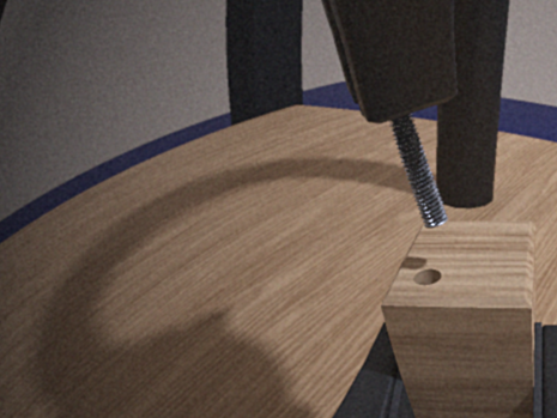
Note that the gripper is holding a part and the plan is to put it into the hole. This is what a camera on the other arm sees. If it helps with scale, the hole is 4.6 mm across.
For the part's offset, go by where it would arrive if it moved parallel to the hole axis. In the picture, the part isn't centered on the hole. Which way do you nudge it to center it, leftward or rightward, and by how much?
Leftward, 2.7 mm
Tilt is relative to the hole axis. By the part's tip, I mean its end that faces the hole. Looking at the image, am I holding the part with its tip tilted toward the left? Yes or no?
No
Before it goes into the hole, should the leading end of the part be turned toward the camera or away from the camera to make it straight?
away
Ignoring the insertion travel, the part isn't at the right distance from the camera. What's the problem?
It's too far from the camera.
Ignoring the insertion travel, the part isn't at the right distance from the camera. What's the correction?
Bring it closer to the camera.
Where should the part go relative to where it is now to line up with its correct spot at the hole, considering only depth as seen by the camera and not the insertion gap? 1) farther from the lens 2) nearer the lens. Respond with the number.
2
